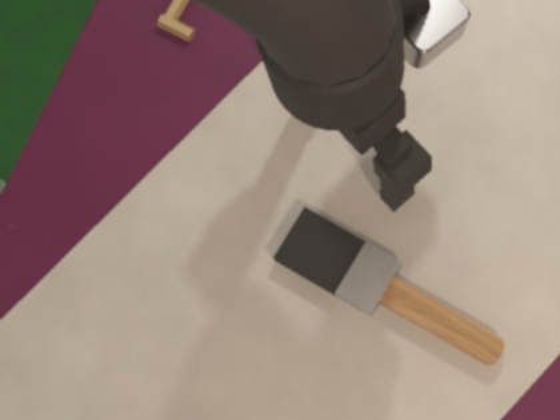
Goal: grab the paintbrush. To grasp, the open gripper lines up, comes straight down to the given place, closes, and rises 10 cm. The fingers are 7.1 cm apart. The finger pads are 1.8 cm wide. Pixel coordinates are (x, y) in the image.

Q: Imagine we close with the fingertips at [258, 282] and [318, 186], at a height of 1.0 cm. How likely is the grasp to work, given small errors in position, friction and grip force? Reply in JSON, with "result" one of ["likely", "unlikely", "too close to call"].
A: {"result": "too close to call"}
